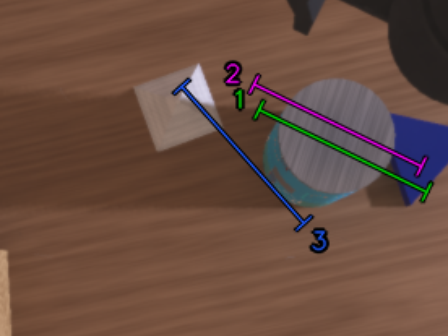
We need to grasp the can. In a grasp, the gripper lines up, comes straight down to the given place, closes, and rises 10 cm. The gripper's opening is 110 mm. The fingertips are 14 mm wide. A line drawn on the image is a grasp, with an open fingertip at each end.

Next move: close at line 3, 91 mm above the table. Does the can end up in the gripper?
No.
